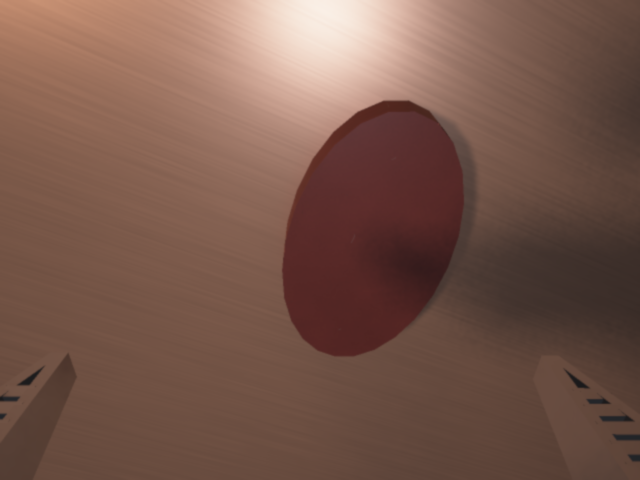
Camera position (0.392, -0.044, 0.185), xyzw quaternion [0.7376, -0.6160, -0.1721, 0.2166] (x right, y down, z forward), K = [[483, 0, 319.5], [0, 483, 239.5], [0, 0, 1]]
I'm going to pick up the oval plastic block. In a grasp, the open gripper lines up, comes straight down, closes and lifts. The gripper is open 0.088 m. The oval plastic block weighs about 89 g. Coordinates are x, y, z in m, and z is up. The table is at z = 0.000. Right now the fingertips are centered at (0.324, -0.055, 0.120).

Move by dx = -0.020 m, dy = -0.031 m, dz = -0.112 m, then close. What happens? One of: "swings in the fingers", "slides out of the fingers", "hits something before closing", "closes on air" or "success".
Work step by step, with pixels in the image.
Open fingertips: (268, 203) and (480, 205)
Their height above the table: 0.008 m
Way in: clear.
The fingers overlap it by 0.006 m from their tips.
Width at the pads: 0.068 m
Once gripped, the pads press on it about 10° from head-on.
Weight: about 89 g
Center of mass: (367, 244), 0.020 m horizontally from the middle of where it's gripped
The pads can hold that.
Answer: success
